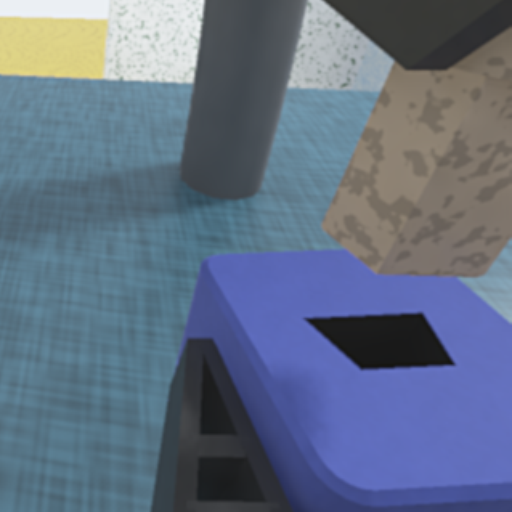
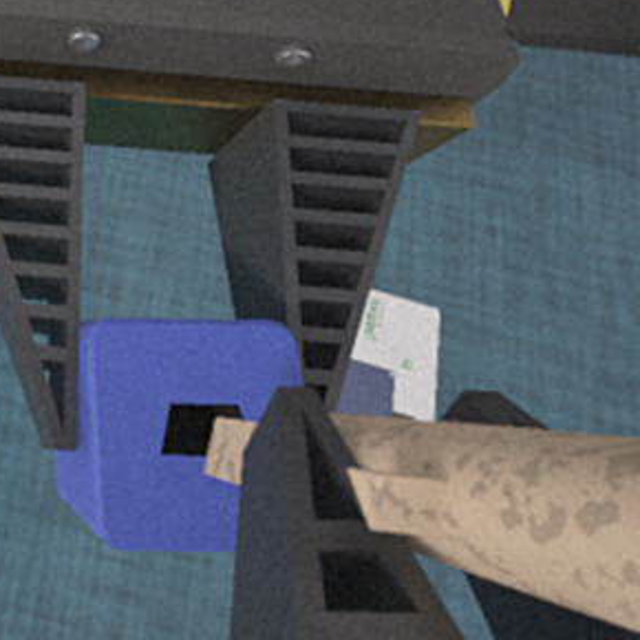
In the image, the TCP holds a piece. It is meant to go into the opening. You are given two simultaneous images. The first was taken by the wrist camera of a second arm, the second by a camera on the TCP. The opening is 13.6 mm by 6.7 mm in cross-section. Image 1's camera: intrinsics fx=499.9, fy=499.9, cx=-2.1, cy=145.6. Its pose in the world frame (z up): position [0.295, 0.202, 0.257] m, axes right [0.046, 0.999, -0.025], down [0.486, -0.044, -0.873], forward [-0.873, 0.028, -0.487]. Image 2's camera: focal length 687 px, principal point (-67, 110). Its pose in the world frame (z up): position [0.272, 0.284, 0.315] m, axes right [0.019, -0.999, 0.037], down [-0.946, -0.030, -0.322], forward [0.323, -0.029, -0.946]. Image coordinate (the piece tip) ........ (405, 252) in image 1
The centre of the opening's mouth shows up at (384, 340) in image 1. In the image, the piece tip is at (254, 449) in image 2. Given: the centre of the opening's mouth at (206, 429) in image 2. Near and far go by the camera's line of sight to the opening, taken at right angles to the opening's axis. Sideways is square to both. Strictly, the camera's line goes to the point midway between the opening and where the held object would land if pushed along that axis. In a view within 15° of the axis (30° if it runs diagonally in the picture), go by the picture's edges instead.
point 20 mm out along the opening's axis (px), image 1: (470, 179)
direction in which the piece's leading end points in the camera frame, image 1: [0.00, 0.85, 0.52]
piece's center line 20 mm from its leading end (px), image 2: (348, 469)
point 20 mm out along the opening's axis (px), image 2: (279, 450)
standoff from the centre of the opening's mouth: 11.0 mm
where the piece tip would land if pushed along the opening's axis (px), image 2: (217, 438)
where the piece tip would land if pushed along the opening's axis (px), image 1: (365, 332)
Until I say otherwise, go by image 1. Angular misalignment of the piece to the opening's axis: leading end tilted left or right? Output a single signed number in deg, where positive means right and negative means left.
-2
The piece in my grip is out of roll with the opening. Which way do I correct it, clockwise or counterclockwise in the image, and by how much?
Counterclockwise, by 5°.
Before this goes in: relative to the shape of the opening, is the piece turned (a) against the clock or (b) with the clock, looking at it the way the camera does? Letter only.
b
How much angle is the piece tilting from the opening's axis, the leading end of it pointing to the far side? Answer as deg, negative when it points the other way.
1
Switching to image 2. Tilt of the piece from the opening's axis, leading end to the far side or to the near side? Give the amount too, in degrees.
1° to the far side
